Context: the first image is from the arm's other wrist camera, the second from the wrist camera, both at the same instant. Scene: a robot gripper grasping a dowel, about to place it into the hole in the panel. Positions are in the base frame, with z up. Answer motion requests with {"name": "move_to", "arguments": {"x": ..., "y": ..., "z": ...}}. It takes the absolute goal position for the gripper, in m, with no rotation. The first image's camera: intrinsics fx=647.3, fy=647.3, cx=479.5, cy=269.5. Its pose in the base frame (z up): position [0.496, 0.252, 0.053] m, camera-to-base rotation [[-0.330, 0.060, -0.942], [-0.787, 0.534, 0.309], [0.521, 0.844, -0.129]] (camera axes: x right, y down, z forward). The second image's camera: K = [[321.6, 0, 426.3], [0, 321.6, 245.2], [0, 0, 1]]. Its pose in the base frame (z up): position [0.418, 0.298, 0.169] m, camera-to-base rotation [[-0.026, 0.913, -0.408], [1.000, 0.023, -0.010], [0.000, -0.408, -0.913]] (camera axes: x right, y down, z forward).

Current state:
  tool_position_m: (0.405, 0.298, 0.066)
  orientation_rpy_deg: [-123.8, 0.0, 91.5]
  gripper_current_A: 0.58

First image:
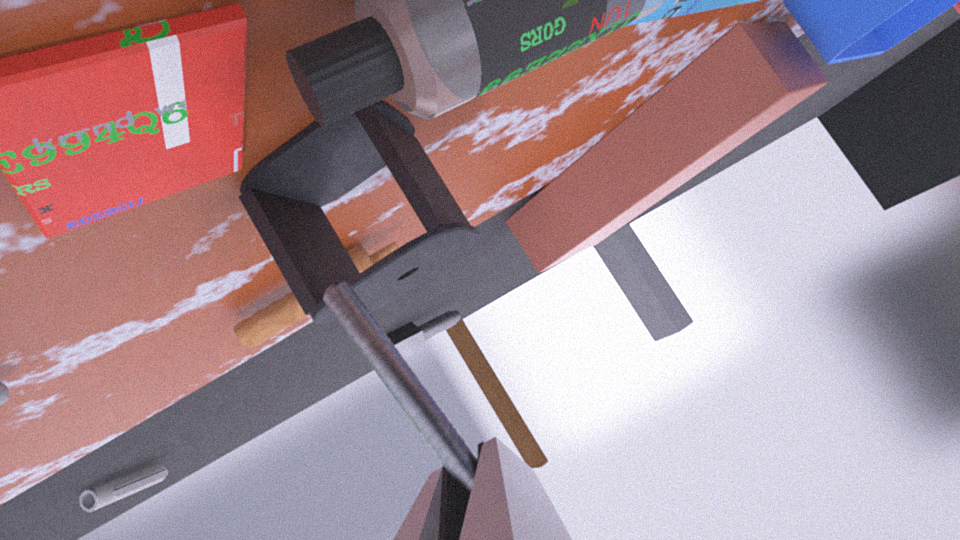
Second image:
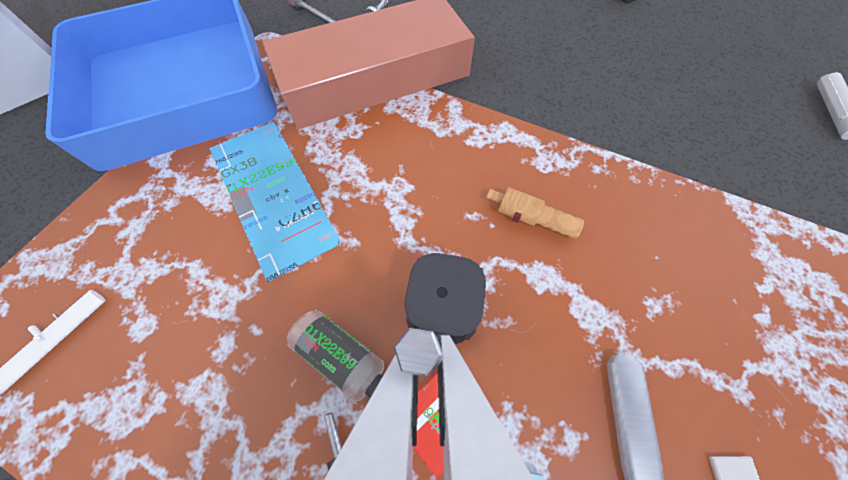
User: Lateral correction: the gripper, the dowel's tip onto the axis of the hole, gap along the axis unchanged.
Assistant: {"name": "move_to", "arguments": {"x": 0.376, "y": 0.299, "z": 0.066}}
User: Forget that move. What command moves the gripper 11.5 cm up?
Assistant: {"name": "move_to", "arguments": {"x": 0.405, "y": 0.298, "z": 0.181}}
